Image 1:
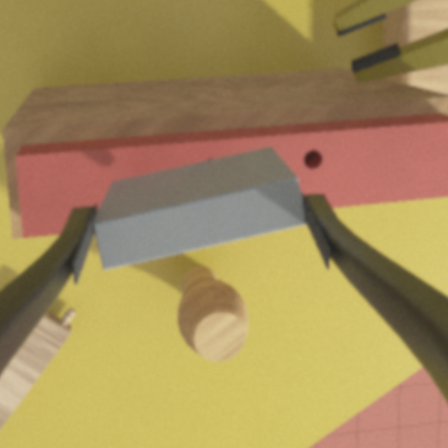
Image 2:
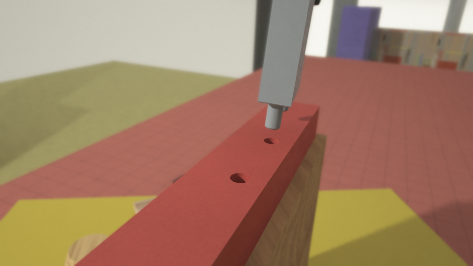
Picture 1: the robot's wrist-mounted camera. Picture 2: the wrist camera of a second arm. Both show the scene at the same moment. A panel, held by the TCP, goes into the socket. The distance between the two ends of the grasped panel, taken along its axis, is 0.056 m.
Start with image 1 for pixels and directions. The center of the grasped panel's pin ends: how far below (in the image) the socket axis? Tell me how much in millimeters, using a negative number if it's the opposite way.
1.1
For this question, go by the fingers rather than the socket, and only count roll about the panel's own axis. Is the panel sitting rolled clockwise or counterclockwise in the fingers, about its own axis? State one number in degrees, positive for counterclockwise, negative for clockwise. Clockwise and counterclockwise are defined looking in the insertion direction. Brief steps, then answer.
Across its leading end, its midline runs from [133, 189] to [257, 162]
Square in the fingers, that would run from [131, 179] to [258, 172]
So it's rolled about 9° counterclockwise
=> 9
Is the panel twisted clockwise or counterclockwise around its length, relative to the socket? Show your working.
Across its leading end, its midline runs from [133, 189] to [257, 162]
Matched to the socket, that would run from [131, 179] to [258, 171]
So it's rolled about 9° counterclockwise
=> counterclockwise
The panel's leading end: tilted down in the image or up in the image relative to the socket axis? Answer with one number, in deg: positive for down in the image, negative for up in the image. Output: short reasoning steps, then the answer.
Leading end at [195, 175]
50 mm back along its center line: [200, 217]
If it were straight, that would be at [225, 225]
The difference has a component of 8.9 px up in the image
At about 4.28 px/mm, that's 8.9 / 4.28 = 2.1 mm
Its tail end leans asin(2.1 / 50) = 2° that way, so its leading end points down in the image
=> 2
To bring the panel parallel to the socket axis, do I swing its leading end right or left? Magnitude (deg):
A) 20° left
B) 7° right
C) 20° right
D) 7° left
D
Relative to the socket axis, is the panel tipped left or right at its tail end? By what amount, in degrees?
7° left
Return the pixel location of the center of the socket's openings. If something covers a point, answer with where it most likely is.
[263, 163]
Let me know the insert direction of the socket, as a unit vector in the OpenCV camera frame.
[-0.18, -0.13, 0.98]
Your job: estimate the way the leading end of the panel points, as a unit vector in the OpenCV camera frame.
[-0.06, -0.09, 0.99]
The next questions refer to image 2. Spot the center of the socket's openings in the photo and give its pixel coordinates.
[257, 157]
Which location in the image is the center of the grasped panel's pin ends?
[277, 118]
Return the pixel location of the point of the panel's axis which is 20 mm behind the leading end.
[286, 67]
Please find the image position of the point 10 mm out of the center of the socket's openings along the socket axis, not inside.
[259, 130]
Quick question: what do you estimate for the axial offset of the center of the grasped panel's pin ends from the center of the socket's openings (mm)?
7.4
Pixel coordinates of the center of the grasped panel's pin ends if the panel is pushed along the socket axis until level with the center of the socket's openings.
[276, 135]
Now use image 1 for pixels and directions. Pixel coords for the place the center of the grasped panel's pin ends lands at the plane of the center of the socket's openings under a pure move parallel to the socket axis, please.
[192, 170]
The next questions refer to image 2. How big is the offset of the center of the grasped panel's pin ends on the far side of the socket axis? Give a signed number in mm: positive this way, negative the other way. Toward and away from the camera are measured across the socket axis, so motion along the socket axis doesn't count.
21.3
